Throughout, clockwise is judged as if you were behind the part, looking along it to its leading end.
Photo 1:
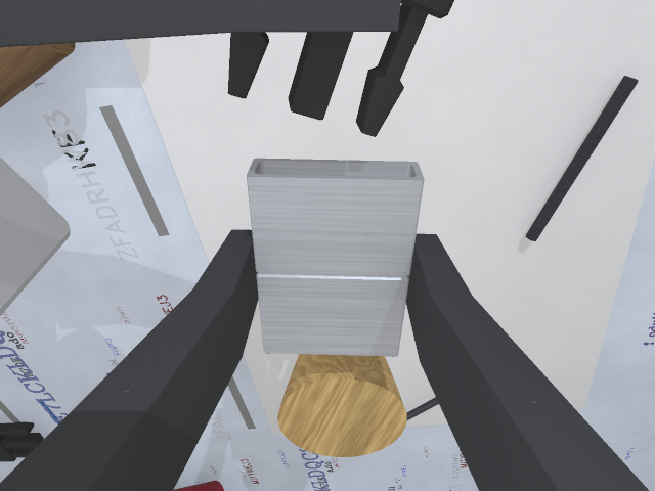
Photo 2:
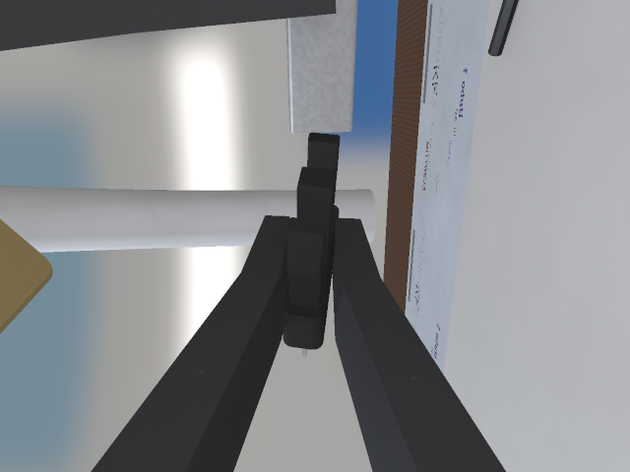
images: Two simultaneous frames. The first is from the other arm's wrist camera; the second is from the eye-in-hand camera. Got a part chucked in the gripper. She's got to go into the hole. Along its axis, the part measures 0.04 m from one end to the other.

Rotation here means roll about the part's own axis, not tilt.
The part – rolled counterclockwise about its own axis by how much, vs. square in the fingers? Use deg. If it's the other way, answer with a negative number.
6
